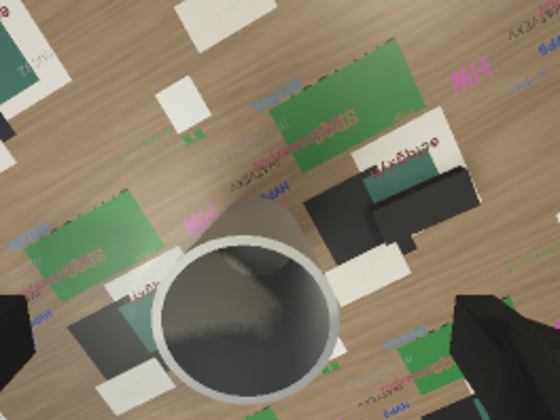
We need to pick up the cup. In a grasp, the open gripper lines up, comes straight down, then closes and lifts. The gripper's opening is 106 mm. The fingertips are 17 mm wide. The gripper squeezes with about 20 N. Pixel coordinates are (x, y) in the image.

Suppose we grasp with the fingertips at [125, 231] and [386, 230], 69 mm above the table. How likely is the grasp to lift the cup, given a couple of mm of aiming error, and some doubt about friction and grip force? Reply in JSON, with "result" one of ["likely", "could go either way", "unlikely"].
{"result": "could go either way"}
